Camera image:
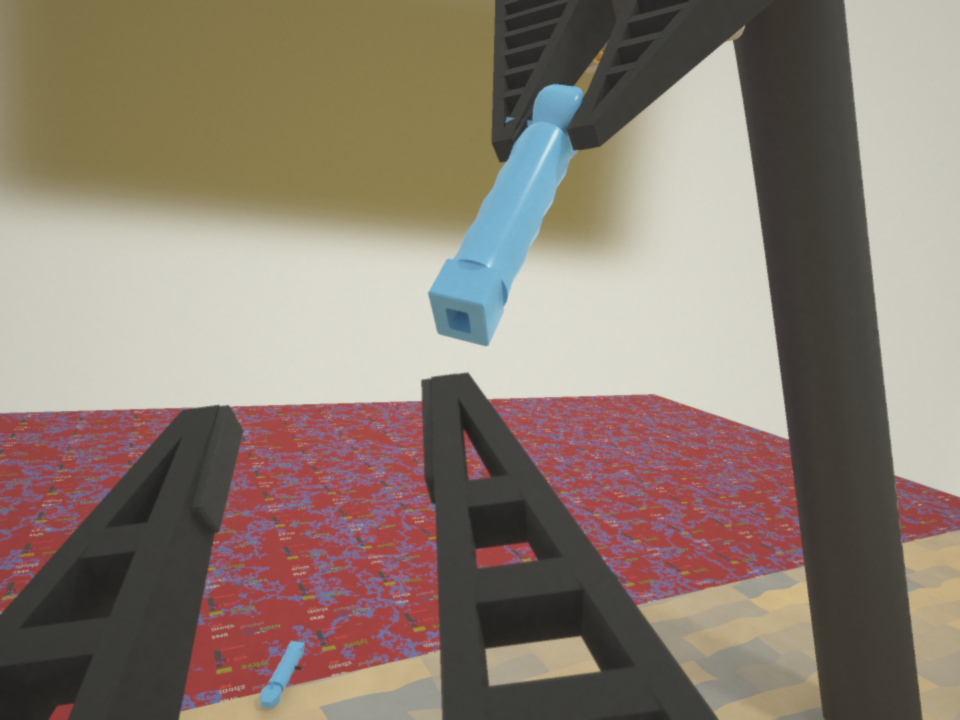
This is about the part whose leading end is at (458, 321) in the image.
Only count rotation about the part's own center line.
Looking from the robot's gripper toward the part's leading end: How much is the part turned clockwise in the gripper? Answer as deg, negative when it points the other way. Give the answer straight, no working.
-20

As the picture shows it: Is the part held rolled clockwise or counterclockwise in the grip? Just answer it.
clockwise

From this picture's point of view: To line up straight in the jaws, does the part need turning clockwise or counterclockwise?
counterclockwise

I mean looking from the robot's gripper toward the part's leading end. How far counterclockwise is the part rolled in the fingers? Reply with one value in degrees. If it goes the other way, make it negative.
+20
